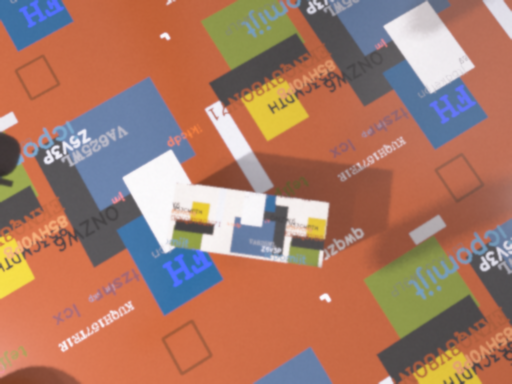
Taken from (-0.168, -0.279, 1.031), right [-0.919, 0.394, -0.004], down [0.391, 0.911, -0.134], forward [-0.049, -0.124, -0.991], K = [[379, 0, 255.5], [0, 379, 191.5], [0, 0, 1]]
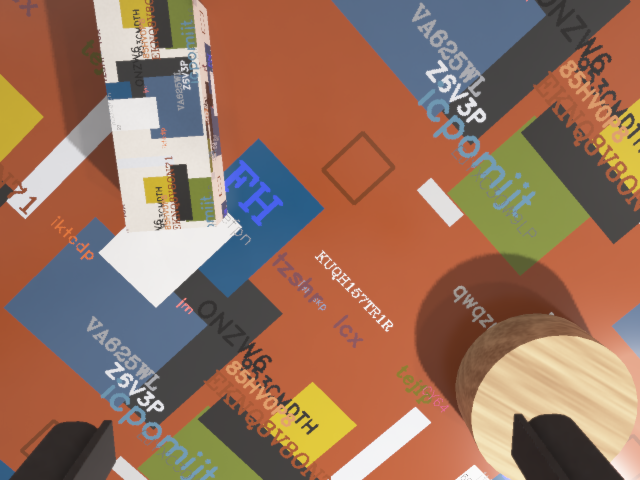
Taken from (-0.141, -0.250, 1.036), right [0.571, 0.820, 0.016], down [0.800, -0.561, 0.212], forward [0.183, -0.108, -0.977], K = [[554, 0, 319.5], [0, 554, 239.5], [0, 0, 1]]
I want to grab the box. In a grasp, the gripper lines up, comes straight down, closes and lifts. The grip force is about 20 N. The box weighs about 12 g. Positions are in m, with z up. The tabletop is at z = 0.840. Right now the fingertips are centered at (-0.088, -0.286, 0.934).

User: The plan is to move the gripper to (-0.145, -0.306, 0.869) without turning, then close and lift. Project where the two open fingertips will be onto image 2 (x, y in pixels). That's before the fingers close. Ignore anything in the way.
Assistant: (16, 216) and (284, 214)

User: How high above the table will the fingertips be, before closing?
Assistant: 0.029 m

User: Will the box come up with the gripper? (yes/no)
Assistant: no

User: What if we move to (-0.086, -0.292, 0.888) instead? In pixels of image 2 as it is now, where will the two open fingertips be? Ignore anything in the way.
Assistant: (159, 366) and (443, 362)

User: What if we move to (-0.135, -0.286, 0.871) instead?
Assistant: (88, 207) and (359, 205)

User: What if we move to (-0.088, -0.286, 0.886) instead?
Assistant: (172, 345) and (452, 341)

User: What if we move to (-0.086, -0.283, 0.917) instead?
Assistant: (157, 401) and (503, 396)

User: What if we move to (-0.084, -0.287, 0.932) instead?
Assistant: (128, 454) and (515, 448)
